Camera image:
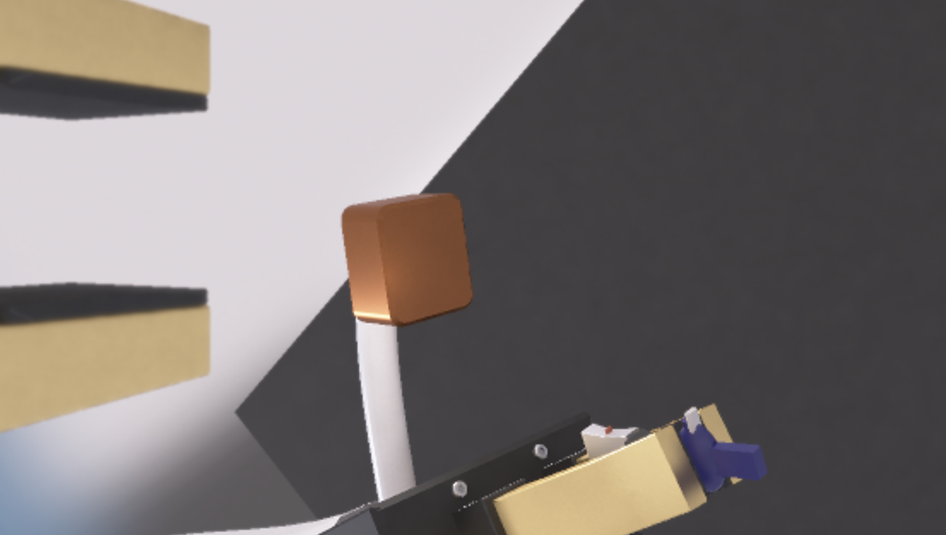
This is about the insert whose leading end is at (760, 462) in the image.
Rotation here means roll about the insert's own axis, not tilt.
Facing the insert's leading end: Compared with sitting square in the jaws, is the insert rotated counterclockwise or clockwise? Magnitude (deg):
counterclockwise, 9 degrees
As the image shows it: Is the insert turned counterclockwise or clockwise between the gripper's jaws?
counterclockwise
